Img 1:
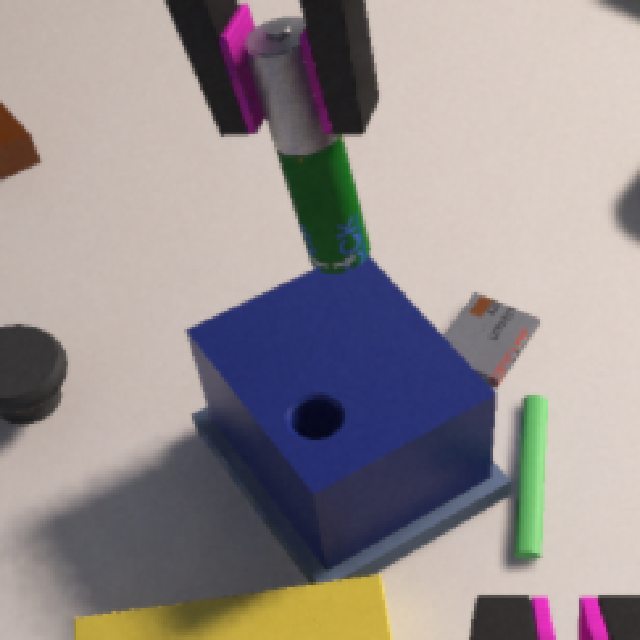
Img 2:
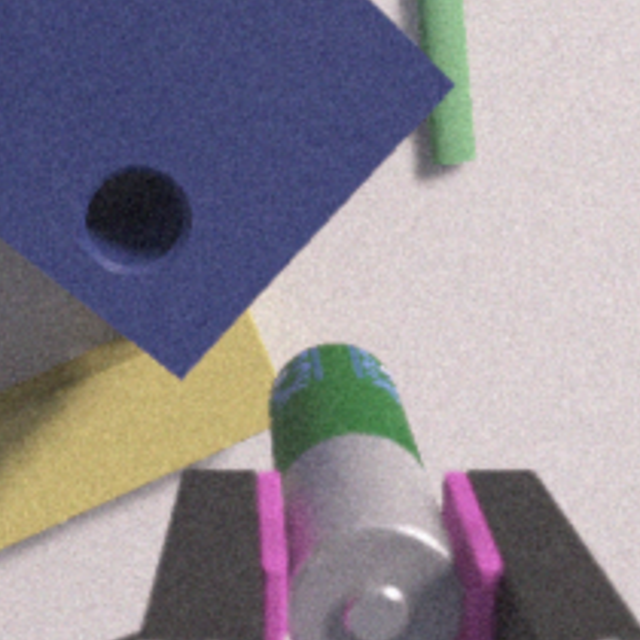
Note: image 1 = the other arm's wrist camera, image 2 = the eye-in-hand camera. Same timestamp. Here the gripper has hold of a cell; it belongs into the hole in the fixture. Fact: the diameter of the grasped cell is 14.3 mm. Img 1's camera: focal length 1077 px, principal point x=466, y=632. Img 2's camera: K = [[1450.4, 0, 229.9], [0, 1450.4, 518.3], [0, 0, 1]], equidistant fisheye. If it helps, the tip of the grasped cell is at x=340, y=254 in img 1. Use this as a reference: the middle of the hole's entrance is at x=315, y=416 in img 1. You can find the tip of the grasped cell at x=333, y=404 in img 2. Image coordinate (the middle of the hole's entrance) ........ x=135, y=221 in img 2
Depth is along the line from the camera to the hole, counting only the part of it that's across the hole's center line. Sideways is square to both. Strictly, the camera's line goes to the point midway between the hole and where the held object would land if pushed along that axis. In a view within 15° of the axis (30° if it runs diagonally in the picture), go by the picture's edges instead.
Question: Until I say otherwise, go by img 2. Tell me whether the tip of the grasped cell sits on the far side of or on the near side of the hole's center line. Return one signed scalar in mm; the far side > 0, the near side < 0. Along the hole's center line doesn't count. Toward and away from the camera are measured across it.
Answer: 9.8
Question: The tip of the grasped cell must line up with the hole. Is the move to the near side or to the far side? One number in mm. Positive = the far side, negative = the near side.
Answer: -9.8
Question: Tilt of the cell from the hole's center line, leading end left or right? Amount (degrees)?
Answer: 7° right
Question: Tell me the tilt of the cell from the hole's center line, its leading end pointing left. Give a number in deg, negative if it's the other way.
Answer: -7
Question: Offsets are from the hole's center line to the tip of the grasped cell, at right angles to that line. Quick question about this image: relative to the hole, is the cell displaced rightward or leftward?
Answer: It's displaced rightward.
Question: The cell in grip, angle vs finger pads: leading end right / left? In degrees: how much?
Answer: 0°
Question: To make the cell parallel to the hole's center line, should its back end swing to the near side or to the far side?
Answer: far side
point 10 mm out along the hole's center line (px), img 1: x=312, y=393
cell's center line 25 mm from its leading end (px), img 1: x=312, y=154
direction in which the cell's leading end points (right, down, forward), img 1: [0.14, 0.55, 0.82]
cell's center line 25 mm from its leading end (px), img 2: x=351, y=489
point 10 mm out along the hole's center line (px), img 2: x=144, y=239
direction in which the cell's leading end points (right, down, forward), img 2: [0.00, -0.39, 0.92]
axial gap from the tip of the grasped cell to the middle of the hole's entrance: 65.6 mm
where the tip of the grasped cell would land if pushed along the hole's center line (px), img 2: x=226, y=241
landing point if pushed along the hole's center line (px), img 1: x=359, y=435
